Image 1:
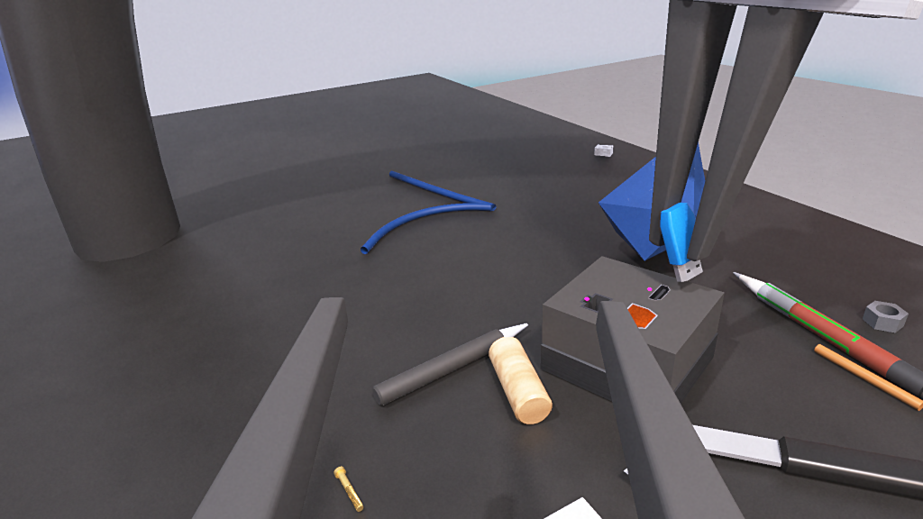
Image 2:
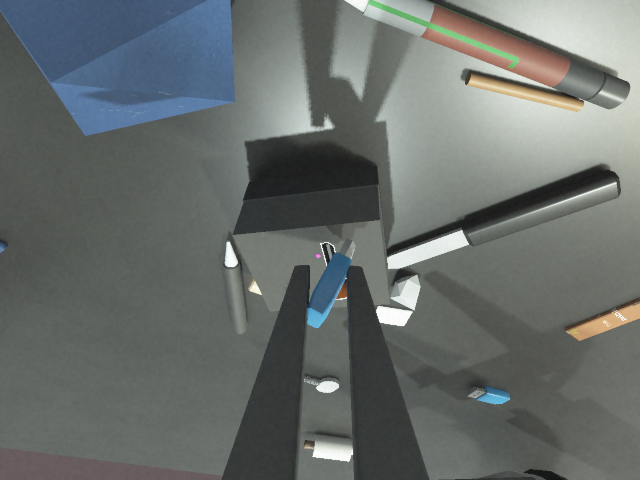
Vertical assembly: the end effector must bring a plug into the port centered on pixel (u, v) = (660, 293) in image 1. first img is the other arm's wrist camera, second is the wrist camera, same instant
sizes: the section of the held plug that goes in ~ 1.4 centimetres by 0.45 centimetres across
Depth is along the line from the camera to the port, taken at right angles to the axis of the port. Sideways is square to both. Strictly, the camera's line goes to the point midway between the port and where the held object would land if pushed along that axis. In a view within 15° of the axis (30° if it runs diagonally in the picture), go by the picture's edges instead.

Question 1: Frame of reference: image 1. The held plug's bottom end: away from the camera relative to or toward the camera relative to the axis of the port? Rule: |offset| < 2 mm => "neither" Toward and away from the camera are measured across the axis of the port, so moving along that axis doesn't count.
away

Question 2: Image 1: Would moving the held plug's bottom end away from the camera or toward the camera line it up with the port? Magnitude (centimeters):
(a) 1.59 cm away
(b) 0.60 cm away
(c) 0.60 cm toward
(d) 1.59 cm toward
c

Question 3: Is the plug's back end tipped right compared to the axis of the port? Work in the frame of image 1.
no

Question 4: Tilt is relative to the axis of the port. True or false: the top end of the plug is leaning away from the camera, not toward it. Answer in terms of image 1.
True

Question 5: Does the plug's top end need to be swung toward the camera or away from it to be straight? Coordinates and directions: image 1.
The top end needs to be swung toward the camera.

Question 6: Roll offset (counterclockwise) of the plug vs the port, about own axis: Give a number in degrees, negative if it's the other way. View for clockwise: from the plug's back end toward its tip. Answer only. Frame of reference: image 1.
-20

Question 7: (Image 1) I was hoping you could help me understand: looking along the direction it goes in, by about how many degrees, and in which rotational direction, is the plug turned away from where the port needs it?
20° clockwise

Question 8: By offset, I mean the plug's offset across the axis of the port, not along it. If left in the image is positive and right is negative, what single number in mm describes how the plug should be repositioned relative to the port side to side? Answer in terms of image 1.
+12.7 mm

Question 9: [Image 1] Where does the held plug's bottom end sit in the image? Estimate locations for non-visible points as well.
(691, 276)

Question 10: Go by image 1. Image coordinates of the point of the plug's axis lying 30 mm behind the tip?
(676, 216)

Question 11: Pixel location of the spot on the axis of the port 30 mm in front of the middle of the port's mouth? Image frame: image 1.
(667, 236)

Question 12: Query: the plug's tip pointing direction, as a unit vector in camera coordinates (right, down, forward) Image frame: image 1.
[0.32, 0.92, 0.24]

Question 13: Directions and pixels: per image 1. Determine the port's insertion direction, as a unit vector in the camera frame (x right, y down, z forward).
[0.06, 0.87, 0.48]

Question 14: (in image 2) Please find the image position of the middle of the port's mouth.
(329, 254)

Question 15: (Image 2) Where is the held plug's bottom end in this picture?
(348, 250)

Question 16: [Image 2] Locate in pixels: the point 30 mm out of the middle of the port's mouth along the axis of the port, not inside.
(325, 309)

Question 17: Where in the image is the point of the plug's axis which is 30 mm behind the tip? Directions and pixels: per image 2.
(318, 308)

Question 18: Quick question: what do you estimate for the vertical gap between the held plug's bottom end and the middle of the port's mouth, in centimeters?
0.80 cm

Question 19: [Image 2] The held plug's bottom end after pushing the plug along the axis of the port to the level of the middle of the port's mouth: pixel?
(348, 236)

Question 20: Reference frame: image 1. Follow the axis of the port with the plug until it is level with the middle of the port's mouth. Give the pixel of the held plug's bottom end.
(689, 290)
